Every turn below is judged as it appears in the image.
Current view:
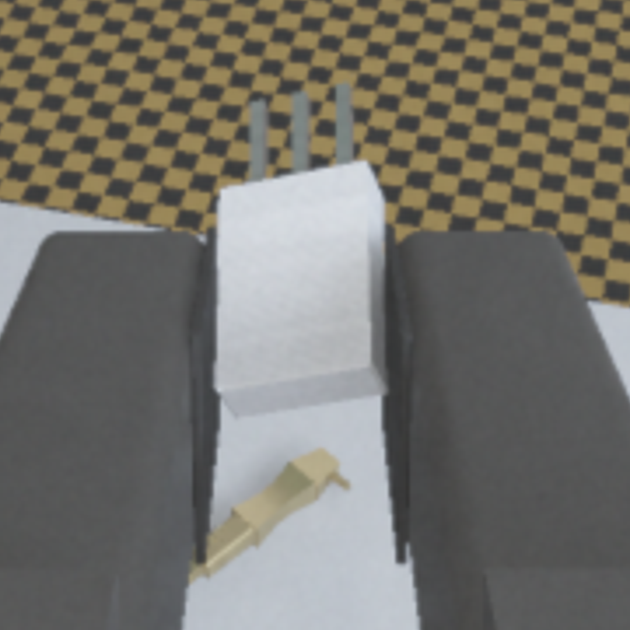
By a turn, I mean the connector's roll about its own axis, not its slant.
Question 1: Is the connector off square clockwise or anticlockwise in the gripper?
anticlockwise
